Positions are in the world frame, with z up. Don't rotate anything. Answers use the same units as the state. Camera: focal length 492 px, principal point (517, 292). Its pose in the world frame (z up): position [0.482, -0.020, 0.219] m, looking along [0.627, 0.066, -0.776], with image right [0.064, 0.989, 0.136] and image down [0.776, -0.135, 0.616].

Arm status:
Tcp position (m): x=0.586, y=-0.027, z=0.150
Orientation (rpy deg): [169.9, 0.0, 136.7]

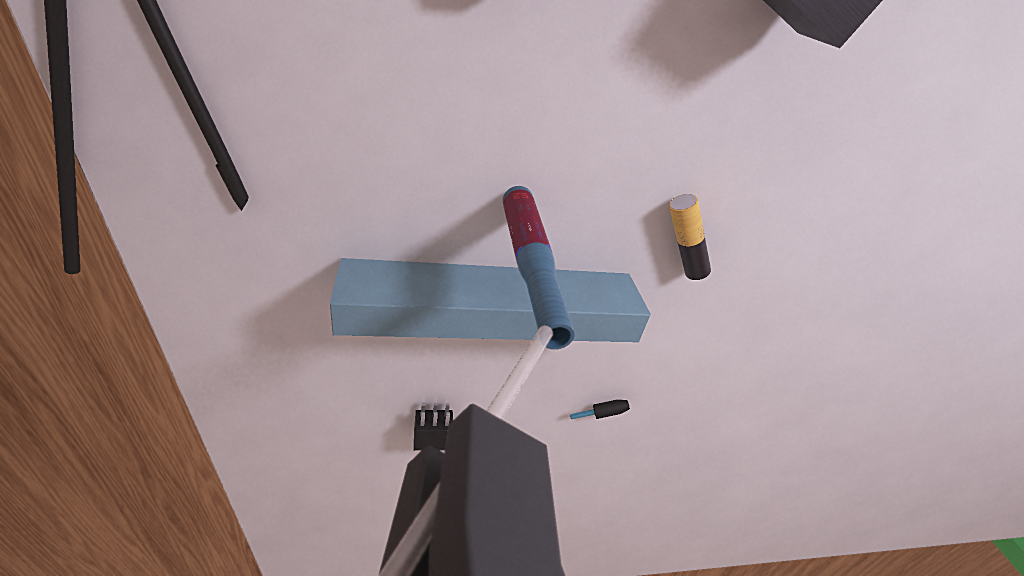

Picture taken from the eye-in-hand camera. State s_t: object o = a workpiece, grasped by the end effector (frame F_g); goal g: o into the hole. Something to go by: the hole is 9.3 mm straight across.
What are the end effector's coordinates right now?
x=0.586, y=-0.027, z=0.150

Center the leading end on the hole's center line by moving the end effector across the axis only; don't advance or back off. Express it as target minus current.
x=0.005, y=0.004, z=0.000
